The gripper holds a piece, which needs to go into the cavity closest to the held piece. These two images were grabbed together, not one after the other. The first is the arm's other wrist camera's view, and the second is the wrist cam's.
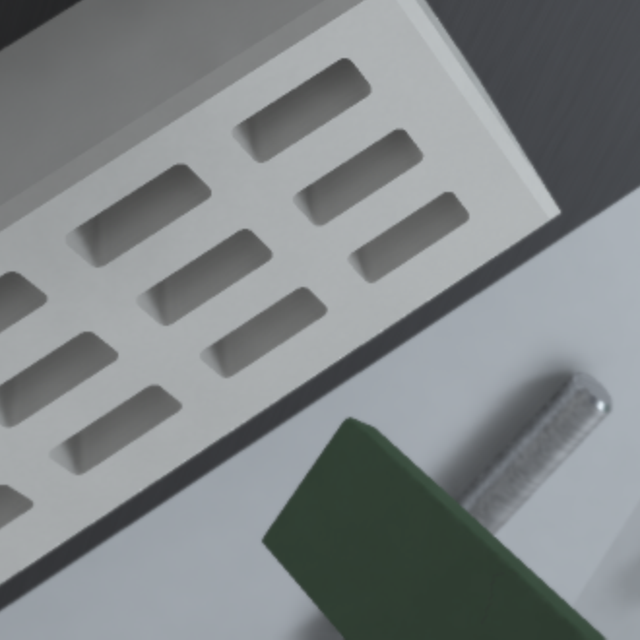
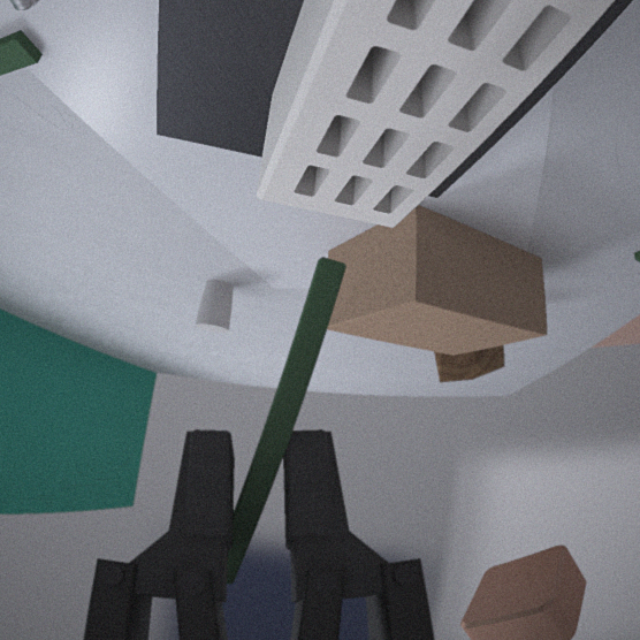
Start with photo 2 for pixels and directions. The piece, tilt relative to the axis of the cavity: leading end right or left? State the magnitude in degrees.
right, 12°
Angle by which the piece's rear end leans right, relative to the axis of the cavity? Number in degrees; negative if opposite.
-12
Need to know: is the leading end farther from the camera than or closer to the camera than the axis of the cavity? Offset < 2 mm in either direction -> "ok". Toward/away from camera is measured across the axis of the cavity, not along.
farther
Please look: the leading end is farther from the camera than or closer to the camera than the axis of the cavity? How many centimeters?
farther, 0.38 cm
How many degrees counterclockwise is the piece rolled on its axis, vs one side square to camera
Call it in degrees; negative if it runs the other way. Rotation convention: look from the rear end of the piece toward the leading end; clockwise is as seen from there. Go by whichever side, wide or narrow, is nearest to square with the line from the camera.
-3
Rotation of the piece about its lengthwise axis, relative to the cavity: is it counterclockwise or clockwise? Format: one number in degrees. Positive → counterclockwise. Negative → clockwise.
+12
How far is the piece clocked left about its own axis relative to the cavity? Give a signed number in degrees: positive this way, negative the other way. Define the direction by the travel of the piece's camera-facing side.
+12
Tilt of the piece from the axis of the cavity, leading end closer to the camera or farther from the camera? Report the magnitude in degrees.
closer, 19°
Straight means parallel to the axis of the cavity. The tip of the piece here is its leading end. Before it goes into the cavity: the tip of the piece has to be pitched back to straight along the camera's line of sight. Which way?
Away from the lens
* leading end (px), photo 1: (318, 482)
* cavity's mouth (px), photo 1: (264, 332)
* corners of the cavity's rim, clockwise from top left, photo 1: (195, 355), (304, 284), (330, 311), (225, 380)
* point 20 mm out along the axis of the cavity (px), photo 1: (287, 440)
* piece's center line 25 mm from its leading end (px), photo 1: (454, 621)
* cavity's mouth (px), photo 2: (337, 137)
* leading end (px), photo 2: (331, 261)
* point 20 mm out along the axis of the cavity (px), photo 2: (332, 210)
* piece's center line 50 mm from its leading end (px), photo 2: (263, 467)
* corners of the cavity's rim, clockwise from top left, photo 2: (335, 114), (361, 120), (338, 157), (314, 152)
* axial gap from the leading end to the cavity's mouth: 3.03 cm
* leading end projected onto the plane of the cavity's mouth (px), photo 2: (339, 146)
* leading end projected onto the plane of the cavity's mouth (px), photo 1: (278, 310)
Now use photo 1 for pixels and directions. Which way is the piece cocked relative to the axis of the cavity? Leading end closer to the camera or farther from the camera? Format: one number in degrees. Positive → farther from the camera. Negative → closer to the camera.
+3
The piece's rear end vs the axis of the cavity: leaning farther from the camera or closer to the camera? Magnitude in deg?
closer, 3°
